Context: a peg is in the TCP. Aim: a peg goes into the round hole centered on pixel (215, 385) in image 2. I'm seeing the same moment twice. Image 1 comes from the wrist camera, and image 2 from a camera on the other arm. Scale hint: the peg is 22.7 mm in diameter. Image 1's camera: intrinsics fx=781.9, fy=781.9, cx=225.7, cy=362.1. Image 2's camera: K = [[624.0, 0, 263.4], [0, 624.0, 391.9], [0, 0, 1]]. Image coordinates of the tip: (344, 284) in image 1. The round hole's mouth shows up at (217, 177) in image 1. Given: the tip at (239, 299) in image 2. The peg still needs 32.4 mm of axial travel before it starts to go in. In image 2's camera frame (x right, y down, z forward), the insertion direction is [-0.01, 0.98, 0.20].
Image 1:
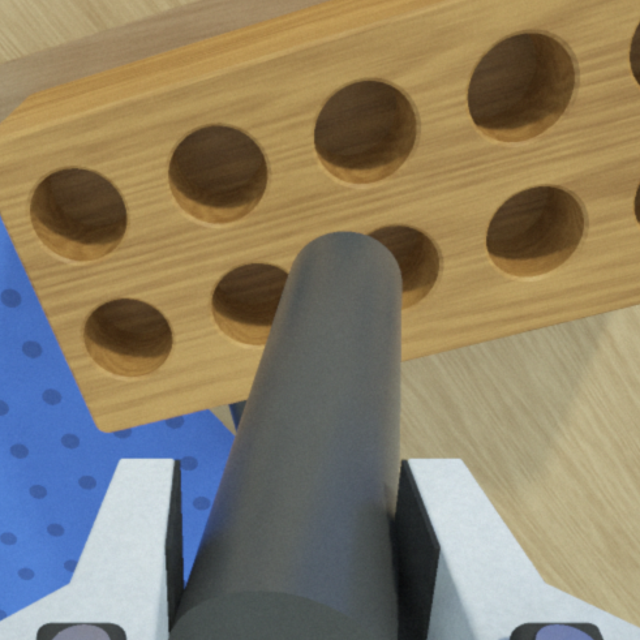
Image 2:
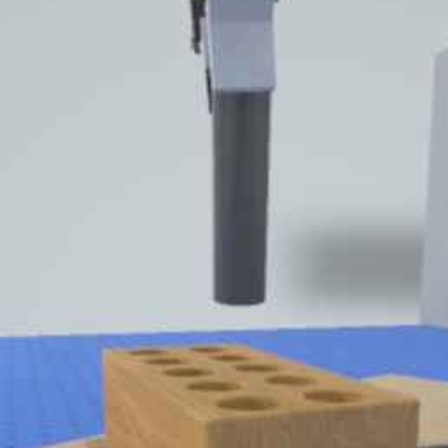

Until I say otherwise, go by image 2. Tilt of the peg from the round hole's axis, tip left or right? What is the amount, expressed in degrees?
0°
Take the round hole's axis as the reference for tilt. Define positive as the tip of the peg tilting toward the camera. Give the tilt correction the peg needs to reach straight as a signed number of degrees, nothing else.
11
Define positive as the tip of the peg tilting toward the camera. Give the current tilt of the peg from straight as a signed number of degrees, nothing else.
-11
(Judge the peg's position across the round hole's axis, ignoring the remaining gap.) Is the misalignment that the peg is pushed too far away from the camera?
Yes
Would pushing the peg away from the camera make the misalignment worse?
Yes
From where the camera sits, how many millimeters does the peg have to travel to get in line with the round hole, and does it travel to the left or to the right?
10 mm, to the left
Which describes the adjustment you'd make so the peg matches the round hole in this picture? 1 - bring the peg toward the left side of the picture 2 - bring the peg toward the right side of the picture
1
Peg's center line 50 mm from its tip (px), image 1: (321, 421)
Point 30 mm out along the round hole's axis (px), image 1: (216, 223)
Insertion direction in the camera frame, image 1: [0.00, -0.50, 0.86]
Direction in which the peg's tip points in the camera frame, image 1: [0.20, -0.48, 0.85]
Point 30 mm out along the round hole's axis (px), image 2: (215, 309)
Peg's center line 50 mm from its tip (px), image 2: (240, 176)
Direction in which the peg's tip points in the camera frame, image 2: [-0.03, 0.92, 0.39]
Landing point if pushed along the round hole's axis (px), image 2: (239, 374)
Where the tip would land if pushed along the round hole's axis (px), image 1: (326, 227)
